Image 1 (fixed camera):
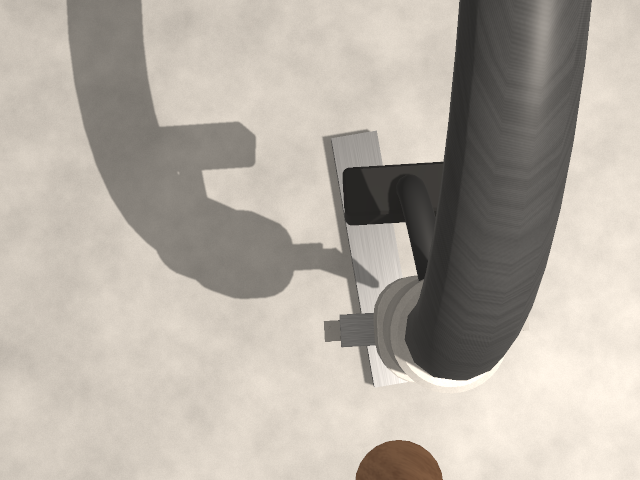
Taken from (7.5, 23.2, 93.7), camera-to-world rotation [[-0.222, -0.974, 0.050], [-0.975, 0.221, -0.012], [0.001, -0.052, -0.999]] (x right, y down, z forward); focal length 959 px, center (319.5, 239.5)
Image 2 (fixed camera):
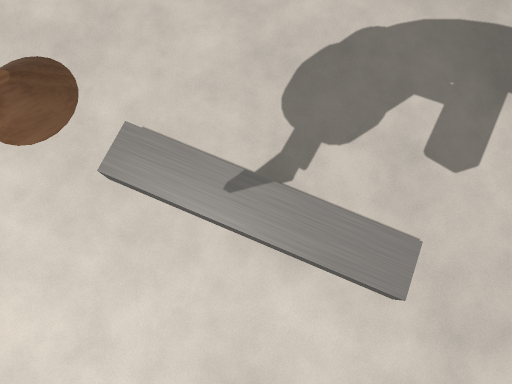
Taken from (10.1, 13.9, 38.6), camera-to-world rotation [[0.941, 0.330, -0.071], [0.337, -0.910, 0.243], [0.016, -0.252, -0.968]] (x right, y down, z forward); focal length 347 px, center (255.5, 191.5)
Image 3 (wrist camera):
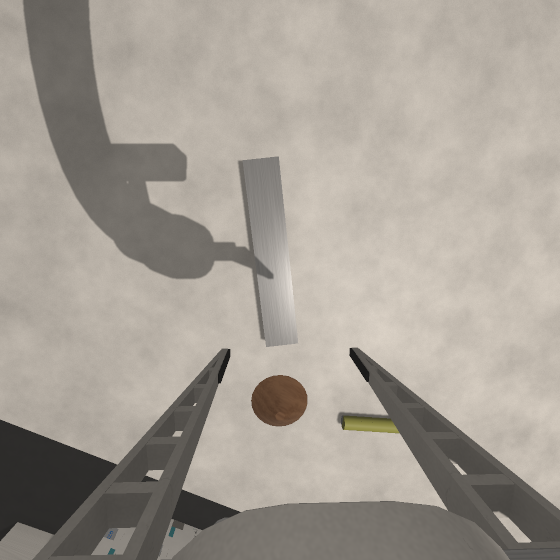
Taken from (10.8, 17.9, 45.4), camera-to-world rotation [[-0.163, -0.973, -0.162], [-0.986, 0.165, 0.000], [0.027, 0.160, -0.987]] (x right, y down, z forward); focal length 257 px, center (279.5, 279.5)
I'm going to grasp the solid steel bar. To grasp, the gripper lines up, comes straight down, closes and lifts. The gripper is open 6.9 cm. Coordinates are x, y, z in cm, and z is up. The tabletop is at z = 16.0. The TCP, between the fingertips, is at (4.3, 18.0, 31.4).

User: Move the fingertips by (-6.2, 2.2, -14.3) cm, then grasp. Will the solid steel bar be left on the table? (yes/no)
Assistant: yes

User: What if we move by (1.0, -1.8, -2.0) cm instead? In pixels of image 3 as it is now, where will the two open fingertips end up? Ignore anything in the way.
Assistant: (260, 320) and (365, 319)

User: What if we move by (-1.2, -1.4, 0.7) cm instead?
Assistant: (256, 373) and (379, 372)

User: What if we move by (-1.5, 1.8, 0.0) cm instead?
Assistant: (205, 381) and (322, 380)

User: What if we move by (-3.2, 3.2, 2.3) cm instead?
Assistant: (172, 440) and (308, 437)

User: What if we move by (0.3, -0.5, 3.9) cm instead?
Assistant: (227, 384) and (386, 382)

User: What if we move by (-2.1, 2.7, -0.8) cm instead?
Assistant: (195, 385) and (306, 384)

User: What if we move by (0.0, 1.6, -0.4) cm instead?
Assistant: (205, 354) and (321, 353)

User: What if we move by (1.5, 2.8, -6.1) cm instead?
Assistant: (204, 307) and (290, 307)
